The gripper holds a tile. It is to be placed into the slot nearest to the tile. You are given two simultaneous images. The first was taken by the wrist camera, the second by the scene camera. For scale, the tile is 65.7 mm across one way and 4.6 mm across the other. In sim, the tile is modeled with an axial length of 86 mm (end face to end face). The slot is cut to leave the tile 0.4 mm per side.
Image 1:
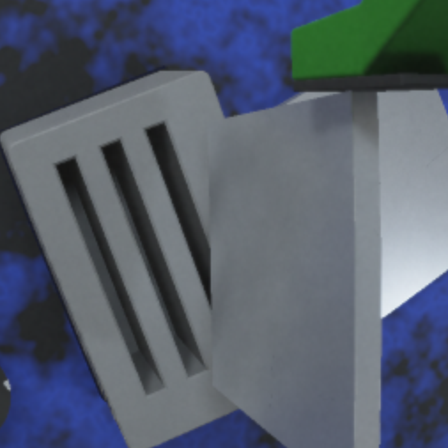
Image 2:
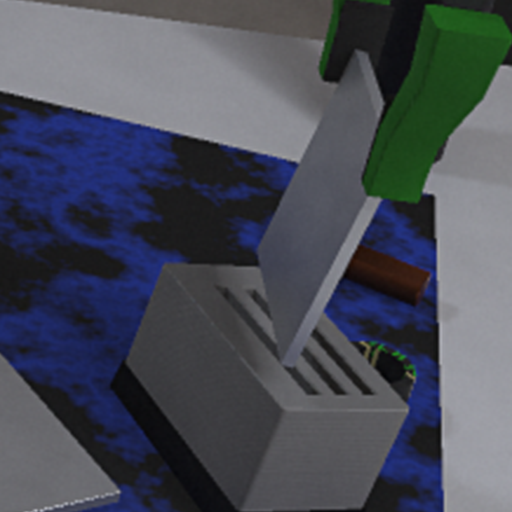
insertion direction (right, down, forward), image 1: [-0.21, -0.06, 0.97]
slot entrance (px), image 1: [199, 245]
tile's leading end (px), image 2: [274, 307]

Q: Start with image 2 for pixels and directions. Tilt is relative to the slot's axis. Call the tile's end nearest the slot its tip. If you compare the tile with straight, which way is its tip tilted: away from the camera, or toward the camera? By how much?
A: Away from the camera, 6 degrees

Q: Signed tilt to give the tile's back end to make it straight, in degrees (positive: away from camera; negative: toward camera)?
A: +6°
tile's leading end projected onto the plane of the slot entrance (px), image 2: [261, 336]
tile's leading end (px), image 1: [219, 255]

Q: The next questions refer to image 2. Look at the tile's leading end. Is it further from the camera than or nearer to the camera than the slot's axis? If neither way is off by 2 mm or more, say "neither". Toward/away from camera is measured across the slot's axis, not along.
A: neither
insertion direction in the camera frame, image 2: [-0.32, 0.81, 0.48]
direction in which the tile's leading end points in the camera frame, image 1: [-0.20, 0.05, 0.98]
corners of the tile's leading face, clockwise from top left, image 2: [256, 250], [268, 253], [292, 368], [280, 365]
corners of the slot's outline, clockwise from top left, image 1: [145, 130], [165, 122], [248, 352], [230, 360]
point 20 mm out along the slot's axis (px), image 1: [221, 261]

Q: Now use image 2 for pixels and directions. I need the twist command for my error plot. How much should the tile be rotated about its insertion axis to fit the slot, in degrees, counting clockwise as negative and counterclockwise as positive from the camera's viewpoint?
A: 21°

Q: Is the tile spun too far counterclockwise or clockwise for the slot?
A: Clockwise
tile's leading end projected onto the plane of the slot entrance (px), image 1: [205, 245]

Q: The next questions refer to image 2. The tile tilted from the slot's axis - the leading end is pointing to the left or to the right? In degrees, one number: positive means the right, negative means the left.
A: -3

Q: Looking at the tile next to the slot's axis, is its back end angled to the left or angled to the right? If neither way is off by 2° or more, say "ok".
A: right
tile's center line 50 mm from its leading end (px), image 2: [332, 191]
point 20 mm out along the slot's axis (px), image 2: [286, 290]
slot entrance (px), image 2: [266, 338]

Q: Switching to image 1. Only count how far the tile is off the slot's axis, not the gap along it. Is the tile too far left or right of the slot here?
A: right

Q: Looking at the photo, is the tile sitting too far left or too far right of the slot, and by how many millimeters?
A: Too far right, 1.7 mm
